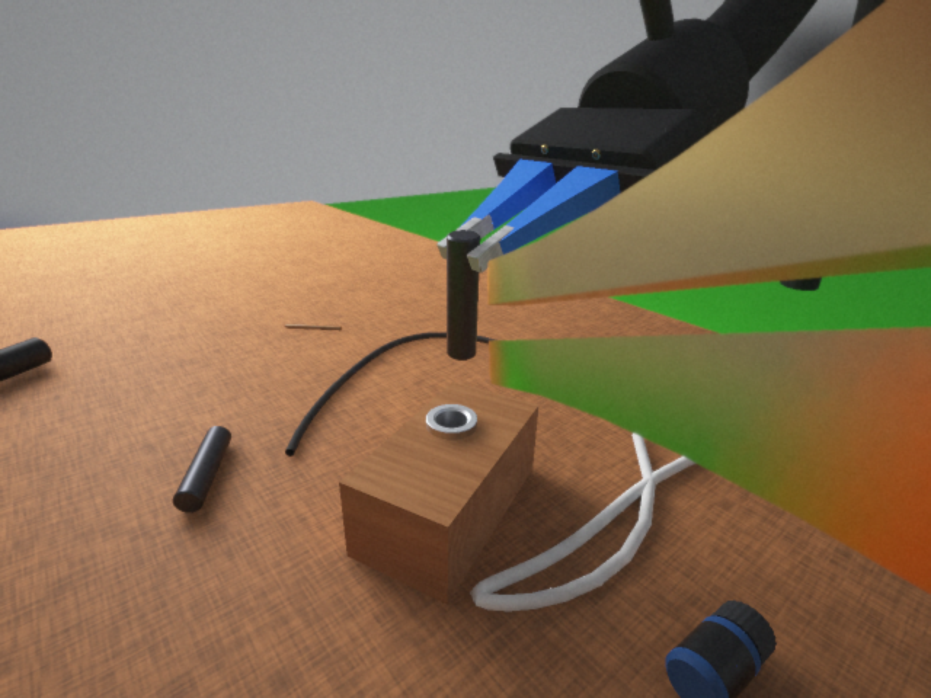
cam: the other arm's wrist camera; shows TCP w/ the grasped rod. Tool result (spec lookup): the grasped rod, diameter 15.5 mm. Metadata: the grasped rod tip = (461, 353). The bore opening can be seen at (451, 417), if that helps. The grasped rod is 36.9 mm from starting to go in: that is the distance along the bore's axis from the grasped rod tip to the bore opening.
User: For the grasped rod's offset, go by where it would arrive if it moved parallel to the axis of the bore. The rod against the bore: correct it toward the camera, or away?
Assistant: toward the camera

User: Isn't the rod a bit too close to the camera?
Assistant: No

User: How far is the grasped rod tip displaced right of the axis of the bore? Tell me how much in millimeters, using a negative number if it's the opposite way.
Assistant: 4.7
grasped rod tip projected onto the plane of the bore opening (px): (460, 413)
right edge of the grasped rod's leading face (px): (474, 353)
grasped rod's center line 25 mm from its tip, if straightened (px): (462, 309)
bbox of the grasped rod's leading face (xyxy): [448, 347, 474, 360]
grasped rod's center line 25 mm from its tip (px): (462, 311)

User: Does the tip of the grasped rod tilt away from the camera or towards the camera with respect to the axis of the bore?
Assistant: away

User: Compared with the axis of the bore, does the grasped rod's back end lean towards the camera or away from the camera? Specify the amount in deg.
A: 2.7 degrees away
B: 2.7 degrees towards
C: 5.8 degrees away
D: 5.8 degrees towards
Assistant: D
